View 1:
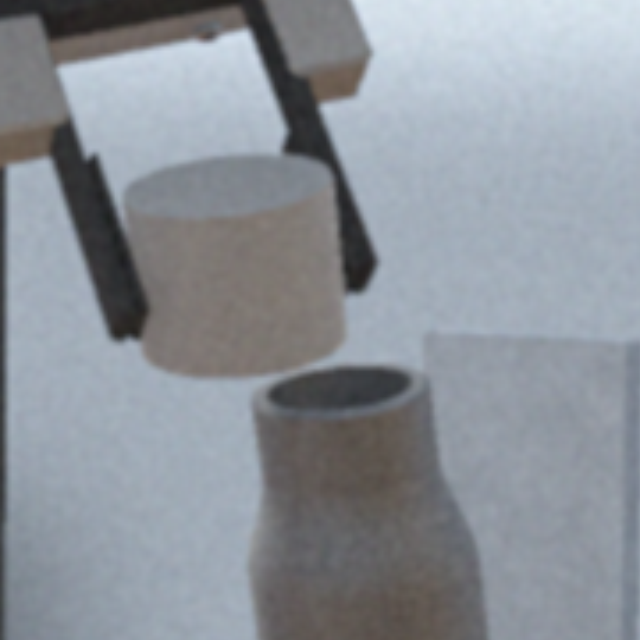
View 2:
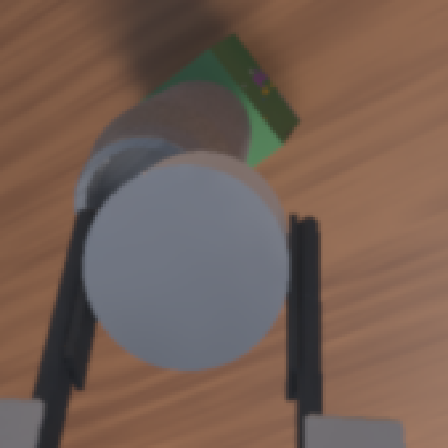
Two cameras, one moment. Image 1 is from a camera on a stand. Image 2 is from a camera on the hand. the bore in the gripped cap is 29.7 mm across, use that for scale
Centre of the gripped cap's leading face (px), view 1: (244, 342)
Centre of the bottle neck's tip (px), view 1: (339, 388)
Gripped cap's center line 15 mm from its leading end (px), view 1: (233, 254)
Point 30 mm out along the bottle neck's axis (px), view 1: (315, 208)
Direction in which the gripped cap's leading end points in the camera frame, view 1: [0.16, 0.95, 0.26]
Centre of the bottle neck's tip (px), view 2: (141, 204)
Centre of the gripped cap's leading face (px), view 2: (201, 236)
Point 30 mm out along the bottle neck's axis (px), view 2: (110, 242)
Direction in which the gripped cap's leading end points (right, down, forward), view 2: [0.07, -0.01, 1.00]
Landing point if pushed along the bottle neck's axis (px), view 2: (206, 225)
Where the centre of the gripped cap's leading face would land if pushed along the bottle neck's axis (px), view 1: (251, 398)
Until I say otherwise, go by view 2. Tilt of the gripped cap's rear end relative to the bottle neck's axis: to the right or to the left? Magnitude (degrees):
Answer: 0.0 degrees
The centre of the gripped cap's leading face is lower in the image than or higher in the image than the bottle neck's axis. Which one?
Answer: Lower
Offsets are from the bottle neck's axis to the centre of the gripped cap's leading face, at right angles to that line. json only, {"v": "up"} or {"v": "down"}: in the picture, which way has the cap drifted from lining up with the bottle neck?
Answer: {"v": "down"}
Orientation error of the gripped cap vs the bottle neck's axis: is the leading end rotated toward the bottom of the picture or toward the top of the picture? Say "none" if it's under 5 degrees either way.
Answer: none
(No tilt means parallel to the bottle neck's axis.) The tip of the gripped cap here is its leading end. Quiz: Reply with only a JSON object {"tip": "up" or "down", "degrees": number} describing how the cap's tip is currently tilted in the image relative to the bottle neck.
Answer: {"tip": "down", "degrees": 4.0}
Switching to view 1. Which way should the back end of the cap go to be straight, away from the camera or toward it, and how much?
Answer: Away from the camera, 3.8 degrees.
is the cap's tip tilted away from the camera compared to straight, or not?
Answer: yes
